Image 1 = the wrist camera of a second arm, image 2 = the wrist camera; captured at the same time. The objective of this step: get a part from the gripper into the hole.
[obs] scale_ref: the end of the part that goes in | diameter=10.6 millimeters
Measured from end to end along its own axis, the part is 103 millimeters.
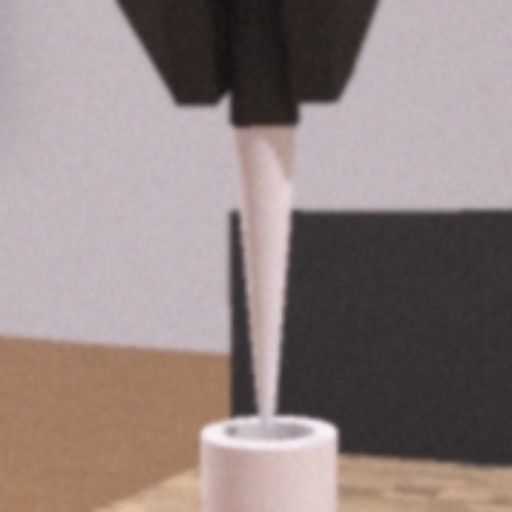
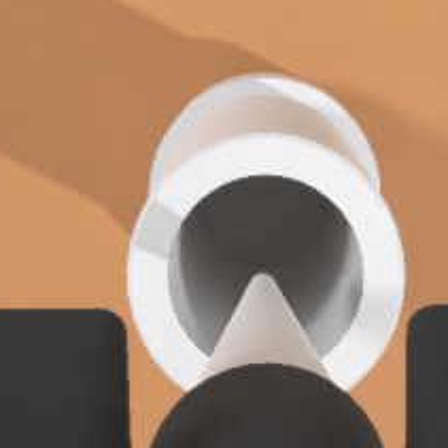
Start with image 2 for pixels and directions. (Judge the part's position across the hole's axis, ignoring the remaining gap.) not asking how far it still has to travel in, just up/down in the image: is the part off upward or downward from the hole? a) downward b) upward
a

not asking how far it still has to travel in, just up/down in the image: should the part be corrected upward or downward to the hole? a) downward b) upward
b

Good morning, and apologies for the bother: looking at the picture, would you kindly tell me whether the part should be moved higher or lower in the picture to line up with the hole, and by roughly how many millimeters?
Higher, by 0.8 mm
